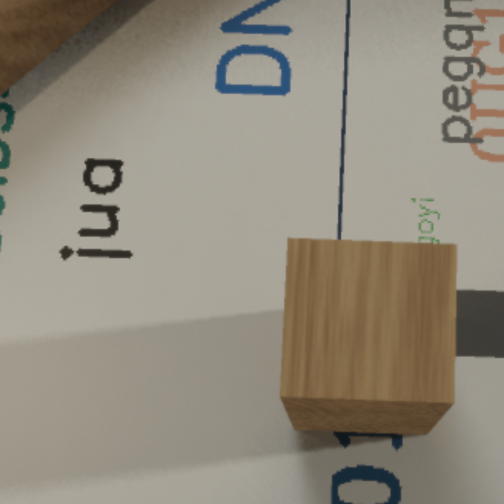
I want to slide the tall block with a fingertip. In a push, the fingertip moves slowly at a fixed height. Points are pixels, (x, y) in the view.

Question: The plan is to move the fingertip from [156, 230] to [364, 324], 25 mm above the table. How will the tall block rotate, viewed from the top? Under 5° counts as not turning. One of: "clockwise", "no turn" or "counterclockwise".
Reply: clockwise
